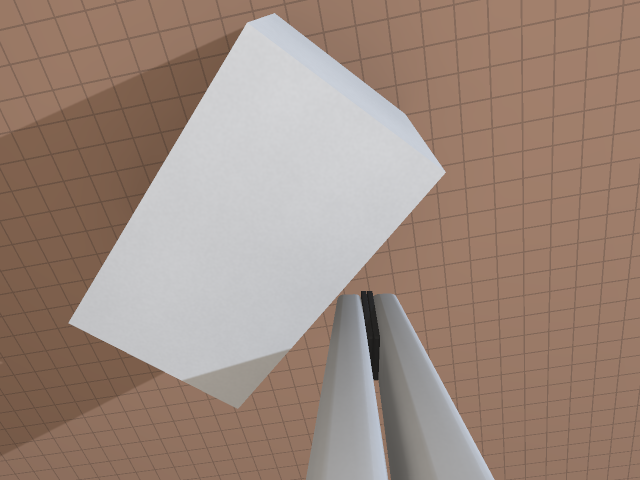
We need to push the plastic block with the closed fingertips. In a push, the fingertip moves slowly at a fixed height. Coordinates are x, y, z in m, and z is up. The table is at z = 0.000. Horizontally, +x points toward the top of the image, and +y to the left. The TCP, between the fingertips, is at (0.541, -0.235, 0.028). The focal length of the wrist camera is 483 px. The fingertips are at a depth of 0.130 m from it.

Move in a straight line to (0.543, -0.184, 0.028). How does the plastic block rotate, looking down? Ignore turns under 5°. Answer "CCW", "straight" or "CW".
CW

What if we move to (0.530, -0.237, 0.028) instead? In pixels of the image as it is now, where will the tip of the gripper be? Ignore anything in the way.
(374, 344)

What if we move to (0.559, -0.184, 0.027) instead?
(168, 250)
